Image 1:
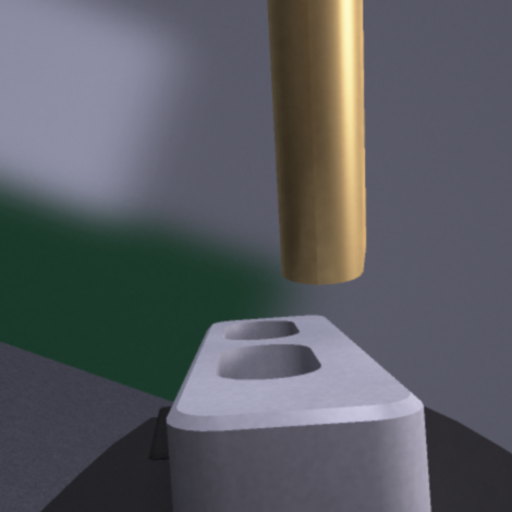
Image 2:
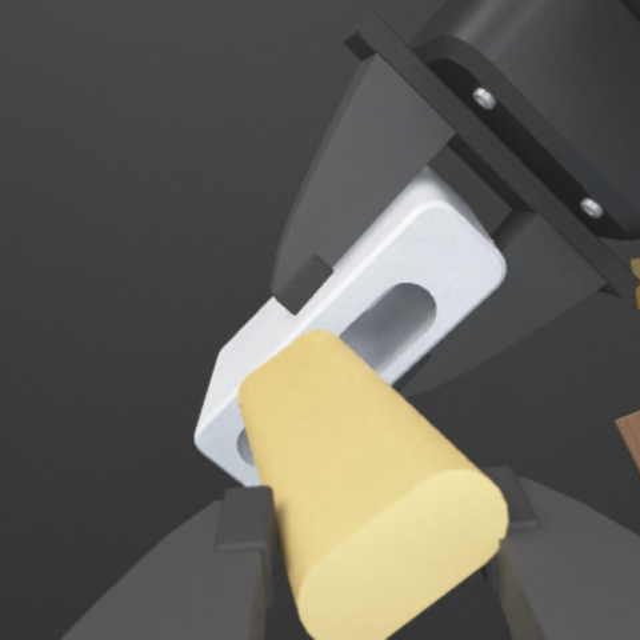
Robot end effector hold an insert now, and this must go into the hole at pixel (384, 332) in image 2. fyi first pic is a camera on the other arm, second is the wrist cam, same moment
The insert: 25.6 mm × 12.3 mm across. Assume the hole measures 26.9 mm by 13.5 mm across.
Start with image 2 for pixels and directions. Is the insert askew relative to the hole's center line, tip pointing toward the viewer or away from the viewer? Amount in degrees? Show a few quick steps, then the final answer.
Tip at (292,377)
50 mm back along its center line: (341,458)
If it were straight, that would be at (279,523)
The difference has a component of 56.4 px toward the viewer
At about 5.69 px/mm, that's 56.4 / 5.69 = 9.9 mm
Its tail end leans asin(9.9 / 50) = 11° that way, so its tip points away from the viewer
Final answer: away, 11 deg
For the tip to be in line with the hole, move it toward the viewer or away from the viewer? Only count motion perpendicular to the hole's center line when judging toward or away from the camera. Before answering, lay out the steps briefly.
Image 2: tip at (292,377), hole at (384,332)
Image 1: tip at (325,257), hole at (265,359)
Let g be the gap along the axis, d the offset away from image 2's camera, and s the offset to the right in image 2
s ≈ -19.9 mm
In image 2 it looks 6.1 mm out along the axis: 0.4 g + 0.91 d + 0.13 s = 6.1
In image 1 it looks 15.5 mm out along the axis: 0.99 g + 0.12 d - 0.12 s = 15.5
Solving: g = 12.8 mm, d = 3.9 mm
Final answer: toward
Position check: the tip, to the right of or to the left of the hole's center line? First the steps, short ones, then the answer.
Tip at (292,377), hole at (384,332)
Gap along the axis ≈ 12.8 mm
Pushed straight in, it lands at (294,351)
Its miss has a component of 89.8 px to the left
Scale that way ≈ 4.51 px/mm
Offset = 89.8 / 4.51 = 19.9 mm
Final answer: left
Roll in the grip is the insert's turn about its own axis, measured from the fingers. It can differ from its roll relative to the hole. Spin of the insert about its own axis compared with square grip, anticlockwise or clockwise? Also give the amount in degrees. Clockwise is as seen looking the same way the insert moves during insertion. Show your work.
Across its tip, its midline runs from (243,413) to (341,341)
Square in the fingers, that would run from (232,384) to (351,369)
So it's rolled about 30° anticlockwise
Final answer: anticlockwise, 30 deg
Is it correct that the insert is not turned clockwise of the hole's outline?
No
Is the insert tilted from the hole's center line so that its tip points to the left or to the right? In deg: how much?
left, 11 deg
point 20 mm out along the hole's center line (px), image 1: (255,212)
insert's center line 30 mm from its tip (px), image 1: (319,64)
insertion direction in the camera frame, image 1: [0.07, 1.00, 0.01]
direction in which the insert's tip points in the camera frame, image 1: [0.08, 0.95, 0.29]
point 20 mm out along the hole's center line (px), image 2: (390,371)
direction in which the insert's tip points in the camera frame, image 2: [-0.16, -0.17, 0.97]
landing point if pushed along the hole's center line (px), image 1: (331,336)
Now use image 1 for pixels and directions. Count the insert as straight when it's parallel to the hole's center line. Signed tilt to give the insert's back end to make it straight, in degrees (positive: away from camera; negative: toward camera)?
+16°
